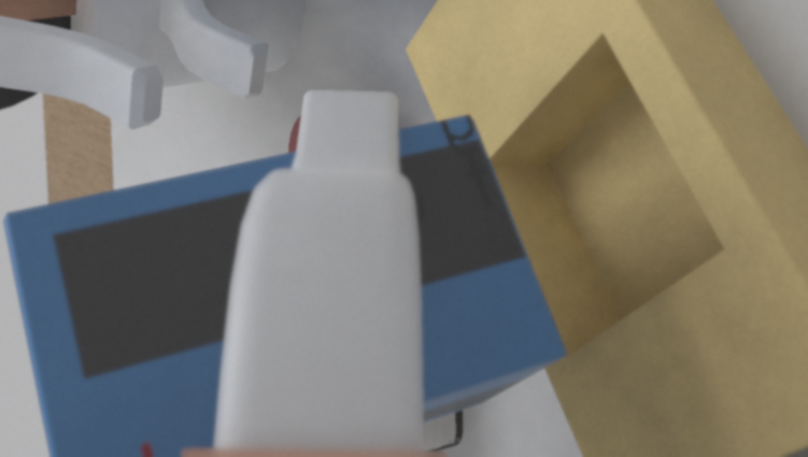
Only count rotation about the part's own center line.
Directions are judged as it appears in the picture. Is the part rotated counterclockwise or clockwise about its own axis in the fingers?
clockwise
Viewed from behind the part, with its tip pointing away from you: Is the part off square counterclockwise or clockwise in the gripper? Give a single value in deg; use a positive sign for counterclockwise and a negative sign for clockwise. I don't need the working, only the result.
-29
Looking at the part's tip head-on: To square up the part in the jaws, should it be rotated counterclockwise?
no
